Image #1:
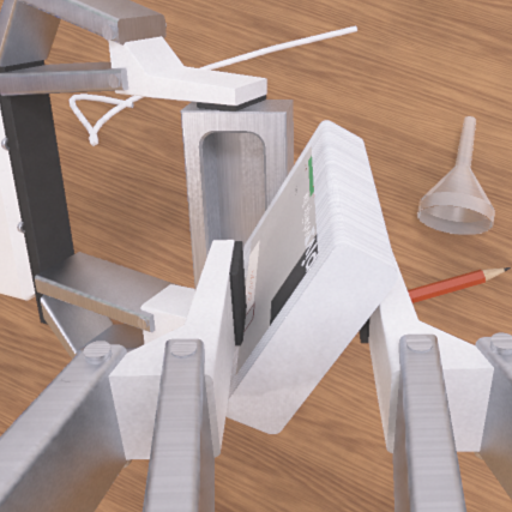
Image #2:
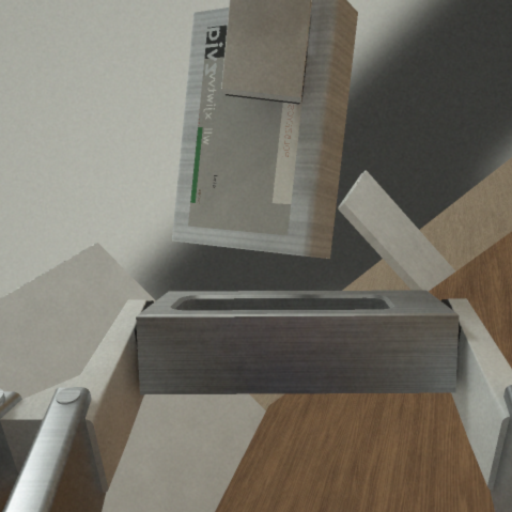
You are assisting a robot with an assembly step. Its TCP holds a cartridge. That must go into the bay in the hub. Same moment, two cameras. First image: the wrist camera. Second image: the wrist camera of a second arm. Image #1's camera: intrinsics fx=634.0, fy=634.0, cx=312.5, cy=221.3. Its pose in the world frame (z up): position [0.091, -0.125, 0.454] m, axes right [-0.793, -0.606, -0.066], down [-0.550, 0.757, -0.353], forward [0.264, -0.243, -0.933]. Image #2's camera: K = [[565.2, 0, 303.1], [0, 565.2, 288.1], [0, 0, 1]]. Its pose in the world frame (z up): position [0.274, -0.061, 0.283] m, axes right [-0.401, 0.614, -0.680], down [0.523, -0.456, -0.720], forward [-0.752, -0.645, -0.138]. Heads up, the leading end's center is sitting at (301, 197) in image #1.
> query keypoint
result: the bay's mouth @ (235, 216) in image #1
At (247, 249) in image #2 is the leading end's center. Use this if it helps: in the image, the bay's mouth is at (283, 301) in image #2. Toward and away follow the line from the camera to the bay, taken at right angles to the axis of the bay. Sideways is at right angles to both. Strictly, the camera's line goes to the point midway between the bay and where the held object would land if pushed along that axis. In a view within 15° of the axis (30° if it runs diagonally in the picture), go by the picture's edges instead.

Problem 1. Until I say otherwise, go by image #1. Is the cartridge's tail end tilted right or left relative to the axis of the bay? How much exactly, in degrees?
8 deg right

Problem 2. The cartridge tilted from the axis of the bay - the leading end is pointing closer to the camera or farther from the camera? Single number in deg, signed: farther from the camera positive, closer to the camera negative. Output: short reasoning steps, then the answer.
Leading end at (301, 197)
50 mm back along its center line: (303, 294)
If it were straight, that would be at (280, 273)
The difference has a component of 12.9 px farther from the camera
At about 3.89 px/mm, that's 12.9 / 3.89 = 3.3 mm
Its tail end leans asin(3.3 / 50) = 4° that way, so its leading end points closer to the camera
=> -4

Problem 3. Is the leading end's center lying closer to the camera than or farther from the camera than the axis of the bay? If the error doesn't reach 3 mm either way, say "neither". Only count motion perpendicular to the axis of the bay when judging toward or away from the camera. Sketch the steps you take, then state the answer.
Image #1: leading end at (301, 197), bay at (235, 216)
Image #2: leading end at (247, 249), bay at (283, 301)
Let g be the gap along the axis, d the offset away from image #1's camera, and s the offset to the right in image #1
s ≈ 16.9 mm
In image #1 it looks -13.8 mm out along the axis: 0.41 g + 0.91 d - 0.09 s = -13.8
In image #2 it looks 15.7 mm out along the axis: 0.98 g - 0.08 d + 0.17 s = 15.7
Solving: g = 11.6 mm, d = -18.7 mm
=> closer

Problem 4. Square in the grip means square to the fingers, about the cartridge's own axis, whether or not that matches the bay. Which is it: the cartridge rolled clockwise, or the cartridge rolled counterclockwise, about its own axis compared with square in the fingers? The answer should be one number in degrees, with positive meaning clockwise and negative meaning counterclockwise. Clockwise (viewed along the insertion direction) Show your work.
Across its leading end, its midline runs from (280, 187) to (322, 208)
Square in the fingers, that would run from (277, 198) to (325, 197)
So it's rolled about 31° clockwise
=> 31

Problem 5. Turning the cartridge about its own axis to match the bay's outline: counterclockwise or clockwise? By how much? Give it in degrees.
31 deg counterclockwise
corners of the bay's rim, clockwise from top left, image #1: (200, 132), (262, 134), (267, 291), (211, 289)
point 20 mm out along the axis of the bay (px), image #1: (222, 240)
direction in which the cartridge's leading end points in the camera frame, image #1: [-0.03, -0.48, 0.88]
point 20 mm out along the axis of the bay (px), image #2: (282, 225)
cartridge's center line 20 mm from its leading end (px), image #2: (254, 182)
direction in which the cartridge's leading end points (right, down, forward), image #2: [-0.11, 0.99, 0.06]
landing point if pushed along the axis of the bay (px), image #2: (248, 287)
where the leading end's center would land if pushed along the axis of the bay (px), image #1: (305, 185)
